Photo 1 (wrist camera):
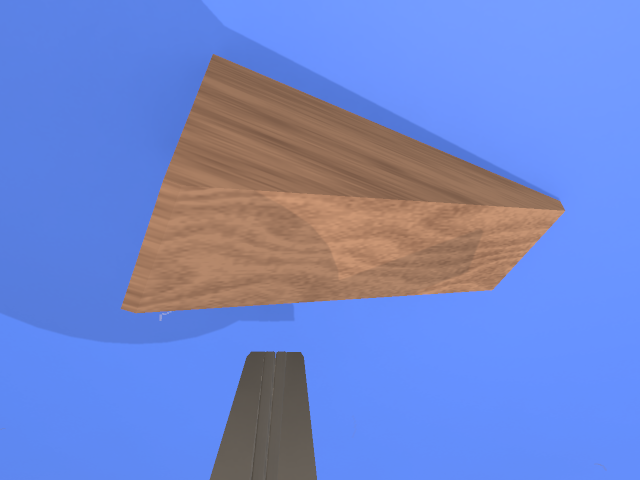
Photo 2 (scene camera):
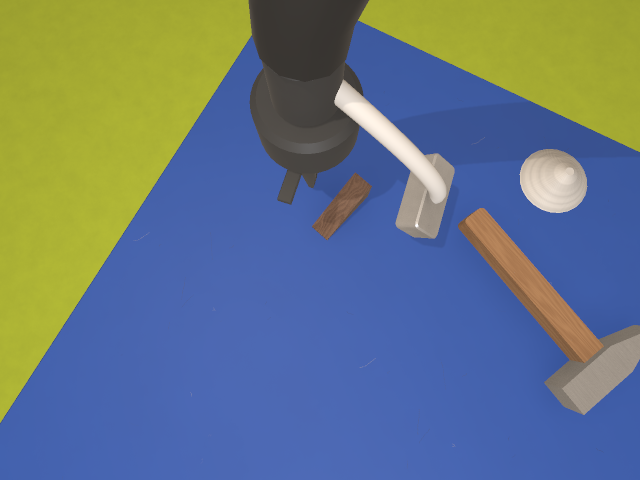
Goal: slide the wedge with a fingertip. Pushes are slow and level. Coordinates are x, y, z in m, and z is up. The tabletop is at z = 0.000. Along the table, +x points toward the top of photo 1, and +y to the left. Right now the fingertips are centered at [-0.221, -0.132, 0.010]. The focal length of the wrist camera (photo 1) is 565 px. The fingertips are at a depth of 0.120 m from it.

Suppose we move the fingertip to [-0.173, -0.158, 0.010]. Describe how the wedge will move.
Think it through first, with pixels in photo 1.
The push goes from [276, 357] to [430, 163].
In photo 1, it goes mostly up.
The center of mass is at [324, 205]. Projected to the push's height, it's at [324, 198].
The push's line passes right of the center of mass.
Pushing up, right of the center of mass, turns it counterclockwise.
Answer: It slides, and turns counterclockwise by about 45° (seen from above).

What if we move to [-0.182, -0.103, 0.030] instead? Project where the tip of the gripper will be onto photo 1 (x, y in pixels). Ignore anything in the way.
[48, 293]
